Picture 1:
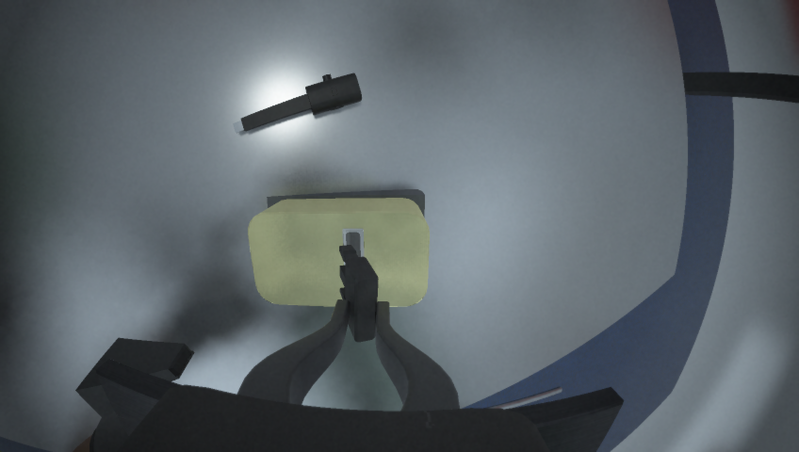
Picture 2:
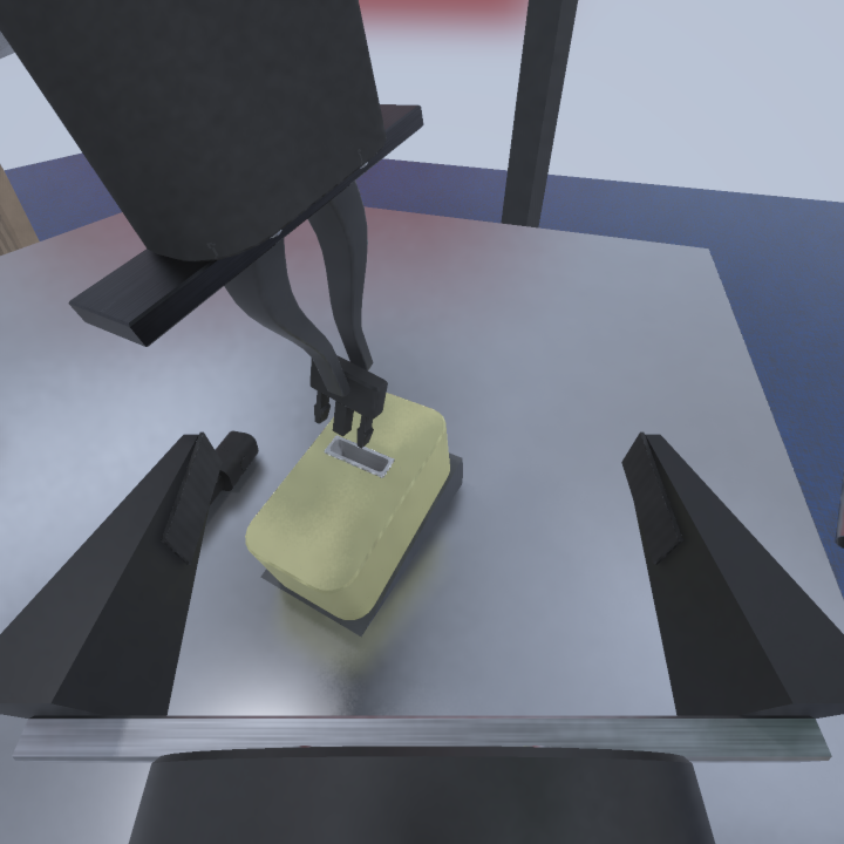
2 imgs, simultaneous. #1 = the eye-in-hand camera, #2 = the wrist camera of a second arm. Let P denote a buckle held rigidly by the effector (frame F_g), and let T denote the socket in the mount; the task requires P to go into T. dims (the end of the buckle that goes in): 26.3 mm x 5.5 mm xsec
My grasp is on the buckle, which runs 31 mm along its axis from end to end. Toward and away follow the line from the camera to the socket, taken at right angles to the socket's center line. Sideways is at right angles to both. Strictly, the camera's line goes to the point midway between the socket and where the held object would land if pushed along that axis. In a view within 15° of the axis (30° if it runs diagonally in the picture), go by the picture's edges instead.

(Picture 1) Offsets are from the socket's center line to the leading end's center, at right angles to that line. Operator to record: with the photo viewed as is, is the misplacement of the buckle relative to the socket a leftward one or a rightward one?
Leftward
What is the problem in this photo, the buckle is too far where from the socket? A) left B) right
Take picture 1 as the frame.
A
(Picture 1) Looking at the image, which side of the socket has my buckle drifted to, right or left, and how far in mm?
Left, 2.5 mm
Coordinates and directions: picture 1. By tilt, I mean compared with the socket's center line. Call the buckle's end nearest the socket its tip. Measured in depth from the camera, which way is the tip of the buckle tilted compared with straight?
Toward the camera
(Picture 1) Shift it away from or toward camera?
Away
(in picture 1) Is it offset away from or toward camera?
Toward
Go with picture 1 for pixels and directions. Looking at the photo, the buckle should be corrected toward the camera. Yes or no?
No
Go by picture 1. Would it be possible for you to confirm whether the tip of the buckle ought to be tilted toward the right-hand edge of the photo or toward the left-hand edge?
It ought to be tilted toward the right-hand edge.
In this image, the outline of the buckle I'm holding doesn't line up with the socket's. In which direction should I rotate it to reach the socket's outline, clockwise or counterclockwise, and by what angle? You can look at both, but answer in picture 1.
Counterclockwise, 2°.
